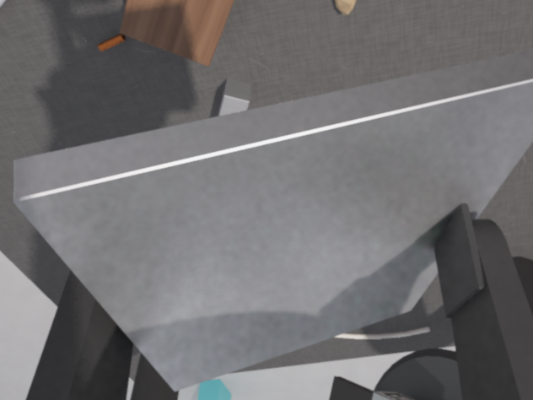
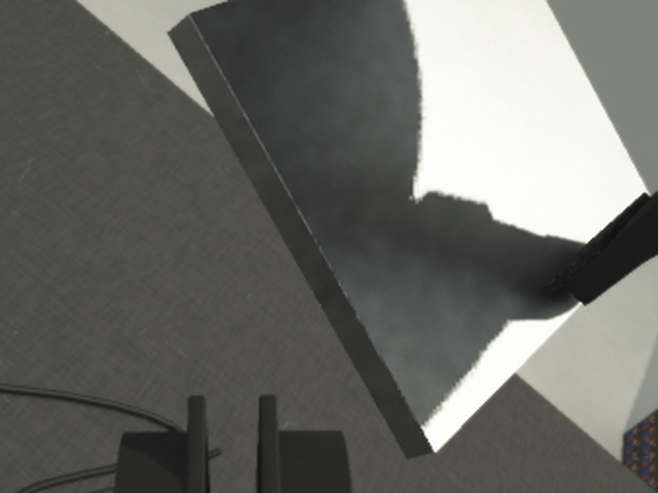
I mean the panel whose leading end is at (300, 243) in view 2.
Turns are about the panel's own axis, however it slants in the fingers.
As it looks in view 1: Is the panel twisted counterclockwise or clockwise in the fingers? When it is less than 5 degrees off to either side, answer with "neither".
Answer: Counterclockwise

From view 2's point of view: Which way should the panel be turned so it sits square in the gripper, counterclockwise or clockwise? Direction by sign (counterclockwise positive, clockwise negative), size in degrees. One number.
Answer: +18

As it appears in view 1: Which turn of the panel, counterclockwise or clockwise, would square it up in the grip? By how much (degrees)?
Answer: Clockwise, 18 degrees
